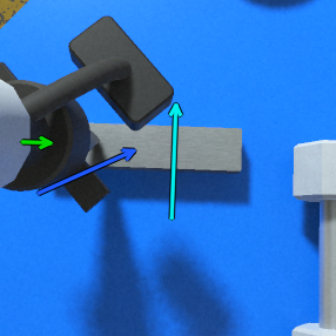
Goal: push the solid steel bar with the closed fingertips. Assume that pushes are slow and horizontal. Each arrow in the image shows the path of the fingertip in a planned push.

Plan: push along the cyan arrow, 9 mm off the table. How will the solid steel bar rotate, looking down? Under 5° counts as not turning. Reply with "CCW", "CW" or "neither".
CCW
